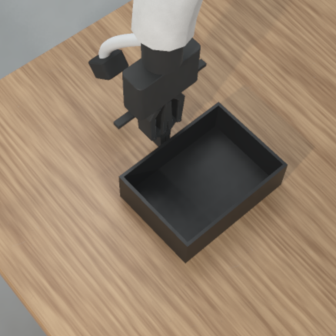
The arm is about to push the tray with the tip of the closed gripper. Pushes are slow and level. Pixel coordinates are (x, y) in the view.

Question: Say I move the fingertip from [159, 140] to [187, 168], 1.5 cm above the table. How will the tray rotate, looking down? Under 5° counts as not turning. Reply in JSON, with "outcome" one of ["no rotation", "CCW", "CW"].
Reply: {"outcome": "no rotation"}
